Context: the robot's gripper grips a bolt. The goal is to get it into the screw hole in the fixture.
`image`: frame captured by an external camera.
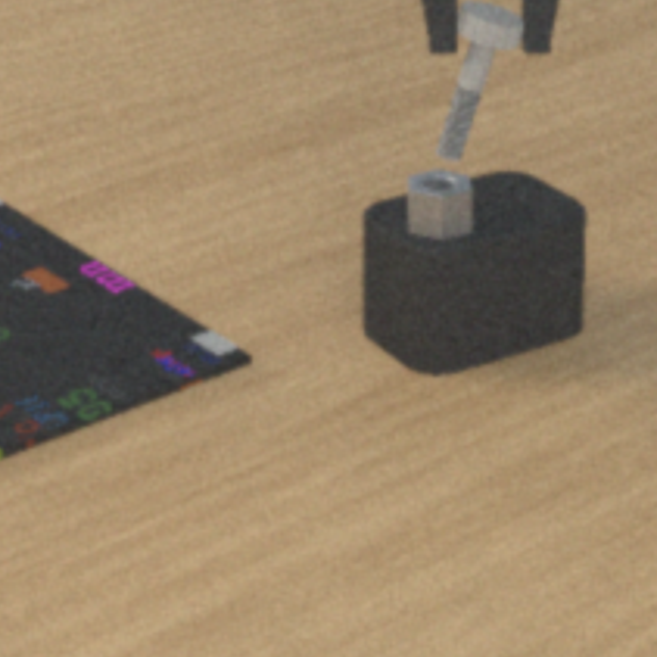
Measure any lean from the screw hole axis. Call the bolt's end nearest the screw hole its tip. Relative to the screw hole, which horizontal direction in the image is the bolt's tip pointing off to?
Left
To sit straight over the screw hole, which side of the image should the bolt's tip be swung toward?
Right
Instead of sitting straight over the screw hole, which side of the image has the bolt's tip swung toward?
Left
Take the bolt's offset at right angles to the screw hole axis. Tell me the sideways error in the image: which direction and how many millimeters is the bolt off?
Right, 2.4 mm
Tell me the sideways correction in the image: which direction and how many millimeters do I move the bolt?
Left, 2.4 mm
